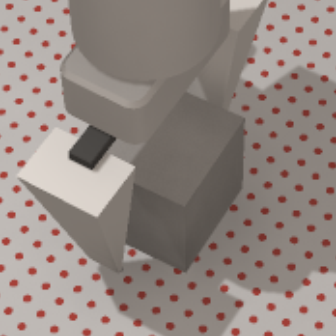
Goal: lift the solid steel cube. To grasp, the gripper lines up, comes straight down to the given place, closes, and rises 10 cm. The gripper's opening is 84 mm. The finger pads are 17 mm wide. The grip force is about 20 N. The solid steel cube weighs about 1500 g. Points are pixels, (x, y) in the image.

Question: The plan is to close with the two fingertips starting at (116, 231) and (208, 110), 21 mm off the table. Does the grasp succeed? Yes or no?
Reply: Yes
